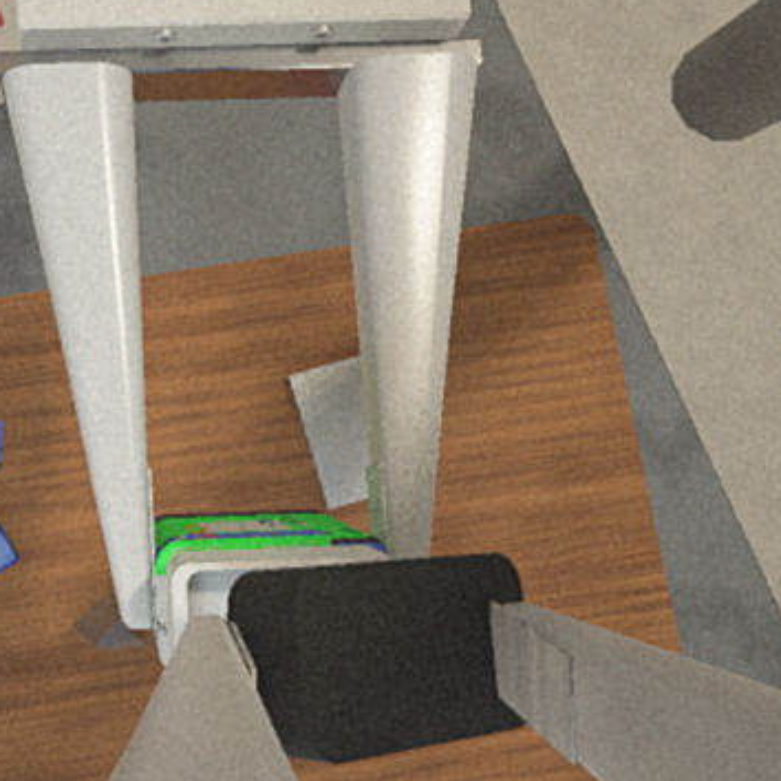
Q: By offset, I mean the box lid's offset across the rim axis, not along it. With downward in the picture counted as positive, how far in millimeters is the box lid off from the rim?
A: -0.9 mm

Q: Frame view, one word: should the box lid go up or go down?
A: down

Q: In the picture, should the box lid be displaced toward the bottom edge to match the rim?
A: Yes

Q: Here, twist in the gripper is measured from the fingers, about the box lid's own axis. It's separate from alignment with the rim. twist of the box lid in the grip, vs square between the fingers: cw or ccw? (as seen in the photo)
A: ccw

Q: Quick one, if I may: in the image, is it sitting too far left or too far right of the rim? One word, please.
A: right

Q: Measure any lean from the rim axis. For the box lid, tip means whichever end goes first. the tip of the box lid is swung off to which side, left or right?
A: left

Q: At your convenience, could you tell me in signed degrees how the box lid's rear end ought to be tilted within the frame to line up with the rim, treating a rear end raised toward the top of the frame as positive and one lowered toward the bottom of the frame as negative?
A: -8°
